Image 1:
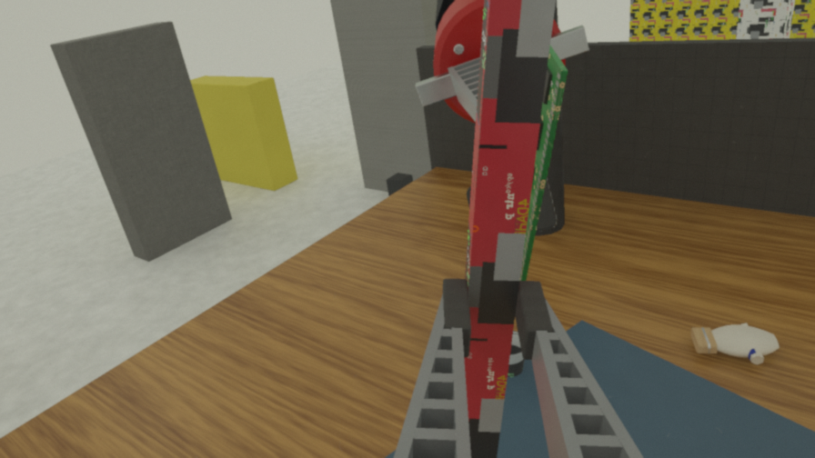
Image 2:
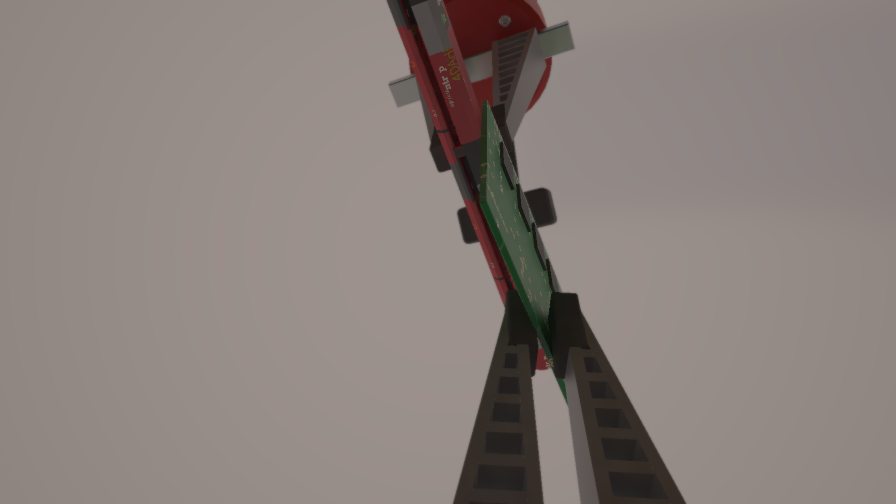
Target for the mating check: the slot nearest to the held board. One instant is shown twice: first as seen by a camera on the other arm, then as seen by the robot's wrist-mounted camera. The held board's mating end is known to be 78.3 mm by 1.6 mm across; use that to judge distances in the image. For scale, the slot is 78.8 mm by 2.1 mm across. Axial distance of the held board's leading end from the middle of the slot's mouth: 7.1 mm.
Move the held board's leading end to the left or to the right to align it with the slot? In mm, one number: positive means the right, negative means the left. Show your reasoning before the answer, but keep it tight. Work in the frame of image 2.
Leading end at (528, 211), slot at (498, 256)
Gap along the axis ≈ 7.1 mm
Pushed straight in, it lands at (527, 200)
Its miss has a component of 30.3 px to the right
Scale that way ≈ 2.97 px/mm
Offset = 30.3 / 2.97 = 10.2 mm
Answer: -10.2
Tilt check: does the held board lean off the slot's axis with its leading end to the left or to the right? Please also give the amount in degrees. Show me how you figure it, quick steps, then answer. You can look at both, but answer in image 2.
Leading end at (528, 211)
50 mm back along its center line: (538, 304)
If it were straight, that would be at (535, 305)
The difference has a component of 3.6 px to the right
At about 3.99 px/mm, that's 3.6 / 3.99 = 0.9 mm
Its back end leans asin(0.9 / 50) = 1° that way, so its leading end points to the left
Answer: 1° left
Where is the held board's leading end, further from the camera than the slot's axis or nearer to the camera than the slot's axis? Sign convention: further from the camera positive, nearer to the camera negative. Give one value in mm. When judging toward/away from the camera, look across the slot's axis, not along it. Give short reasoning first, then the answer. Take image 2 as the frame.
Leading end at (528, 211), slot at (498, 256)
Gap along the axis ≈ 7.1 mm
Pushed straight in, it lands at (527, 200)
Its miss has a component of 54.7 px nearer to the camera
Scale that way ≈ 2.55 px/mm
Offset = 54.7 / 2.55 = 21.5 mm
Answer: -21.5
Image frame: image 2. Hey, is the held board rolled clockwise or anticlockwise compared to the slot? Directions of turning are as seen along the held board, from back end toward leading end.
anticlockwise
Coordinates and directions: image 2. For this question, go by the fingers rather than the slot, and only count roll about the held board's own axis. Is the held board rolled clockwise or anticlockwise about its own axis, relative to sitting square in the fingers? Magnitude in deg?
24° anticlockwise
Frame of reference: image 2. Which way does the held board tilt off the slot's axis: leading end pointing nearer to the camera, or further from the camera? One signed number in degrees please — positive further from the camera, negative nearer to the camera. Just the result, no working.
0
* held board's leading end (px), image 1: (538, 205)
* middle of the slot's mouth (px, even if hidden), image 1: (491, 156)
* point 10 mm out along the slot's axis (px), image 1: (488, 142)
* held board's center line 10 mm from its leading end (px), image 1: (534, 190)
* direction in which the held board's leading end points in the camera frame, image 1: [-0.06, 0.50, -0.86]
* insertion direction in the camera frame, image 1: [-0.04, 0.50, -0.86]
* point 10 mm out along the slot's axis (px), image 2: (498, 272)
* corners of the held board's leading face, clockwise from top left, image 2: (484, 106), (489, 104), (565, 299), (561, 300)
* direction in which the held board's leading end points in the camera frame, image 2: [0.05, -0.53, 0.85]
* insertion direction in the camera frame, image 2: [0.07, -0.53, 0.84]
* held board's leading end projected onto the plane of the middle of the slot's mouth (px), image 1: (542, 217)
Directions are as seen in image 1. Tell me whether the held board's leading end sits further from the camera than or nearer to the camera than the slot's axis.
further
